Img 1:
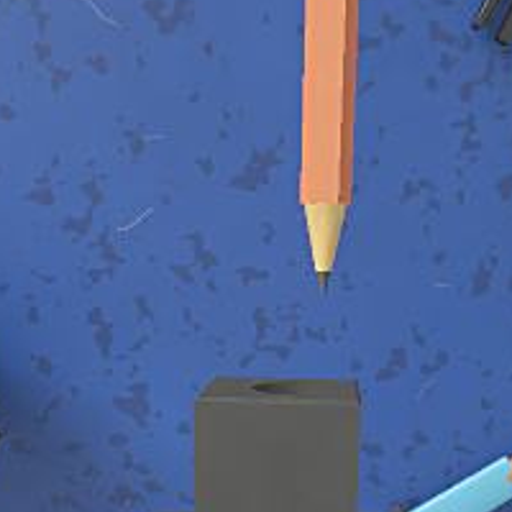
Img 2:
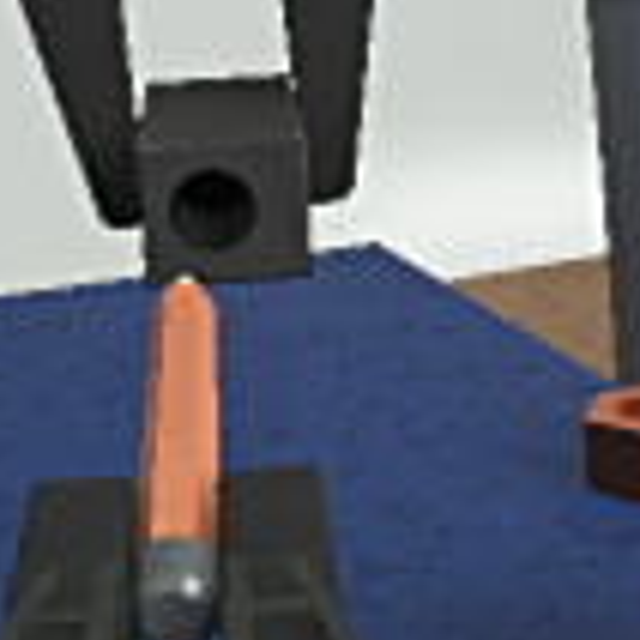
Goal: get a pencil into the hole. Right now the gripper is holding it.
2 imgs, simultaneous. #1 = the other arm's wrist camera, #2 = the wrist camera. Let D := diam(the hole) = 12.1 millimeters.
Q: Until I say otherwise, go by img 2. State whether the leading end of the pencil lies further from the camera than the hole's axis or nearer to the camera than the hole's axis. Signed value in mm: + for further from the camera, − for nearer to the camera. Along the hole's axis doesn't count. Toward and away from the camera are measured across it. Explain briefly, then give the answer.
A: Img 2: leading end at [185, 276], hole at [212, 211]
Img 1: leading end at [322, 293], hole at [292, 388]
Let g be the gap along the axis, d the offset away from img 2's camera, and s the offset to the right in img 2
s ≈ -3.6 mm
In img 2 it looks 8.4 mm out along the axis: 0.25 g + 0.97 d + 0.03 s = 8.4
In img 1 it looks 14.2 mm out along the axis: 0.99 g + 0.15 d + 0.02 s = 14.2
Solving: g = 13.6 mm, d = 5.3 mm
Final answer: 5.3
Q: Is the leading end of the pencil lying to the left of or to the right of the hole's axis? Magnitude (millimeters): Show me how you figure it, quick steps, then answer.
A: Leading end at [185, 276], hole at [212, 211]
Gap along the axis ≈ 13.7 mm
Pushed straight in, it lands at [186, 247]
Its miss has a component of 25.7 px to the left
Scale that way ≈ 7.23 px/mm
Offset = 25.7 / 7.23 = 3.6 mm
Final answer: 3.6 mm left
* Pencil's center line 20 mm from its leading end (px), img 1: [327, 152]
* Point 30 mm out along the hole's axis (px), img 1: [297, 176]
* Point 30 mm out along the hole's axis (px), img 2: [213, 274]
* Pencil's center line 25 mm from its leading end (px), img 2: [182, 344]
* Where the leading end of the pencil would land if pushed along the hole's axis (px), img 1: [319, 384]
